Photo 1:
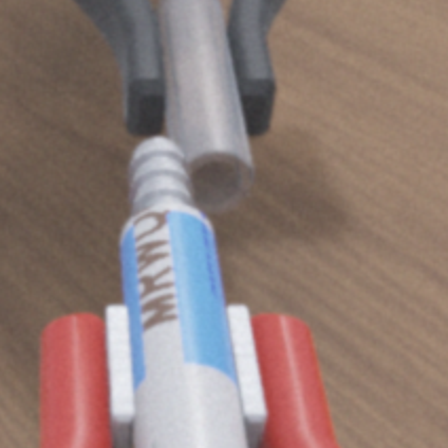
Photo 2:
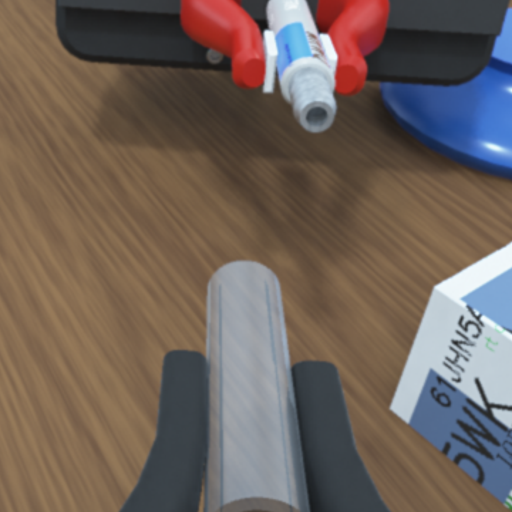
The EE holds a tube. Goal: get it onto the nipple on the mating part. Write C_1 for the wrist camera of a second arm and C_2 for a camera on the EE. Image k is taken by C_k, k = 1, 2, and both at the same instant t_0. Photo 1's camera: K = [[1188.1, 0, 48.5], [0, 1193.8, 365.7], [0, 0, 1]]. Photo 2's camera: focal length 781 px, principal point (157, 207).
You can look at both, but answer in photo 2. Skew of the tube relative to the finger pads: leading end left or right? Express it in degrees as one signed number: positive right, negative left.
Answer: 0.0
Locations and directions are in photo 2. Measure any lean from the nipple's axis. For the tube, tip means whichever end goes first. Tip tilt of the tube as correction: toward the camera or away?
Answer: As correction, the tip should be tilted 1.9° toward the camera.
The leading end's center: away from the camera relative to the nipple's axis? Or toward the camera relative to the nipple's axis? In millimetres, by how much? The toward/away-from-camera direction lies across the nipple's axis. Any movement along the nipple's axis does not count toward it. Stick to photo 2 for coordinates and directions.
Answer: away, 18 mm
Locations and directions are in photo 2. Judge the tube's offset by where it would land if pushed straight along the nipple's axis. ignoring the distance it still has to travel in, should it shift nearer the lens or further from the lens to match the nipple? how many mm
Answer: nearer the lens, 18 mm
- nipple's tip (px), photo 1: (157, 159)
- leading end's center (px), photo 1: (214, 183)
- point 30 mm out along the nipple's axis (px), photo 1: (143, 38)
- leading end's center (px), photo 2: (243, 290)
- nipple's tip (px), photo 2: (316, 116)
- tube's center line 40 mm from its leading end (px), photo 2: (254, 473)
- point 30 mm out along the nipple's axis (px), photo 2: (339, 195)
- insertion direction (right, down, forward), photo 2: [0.07, -0.49, 0.87]
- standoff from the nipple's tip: 25 mm
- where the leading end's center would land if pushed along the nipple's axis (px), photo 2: (240, 215)
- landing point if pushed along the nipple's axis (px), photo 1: (232, 291)
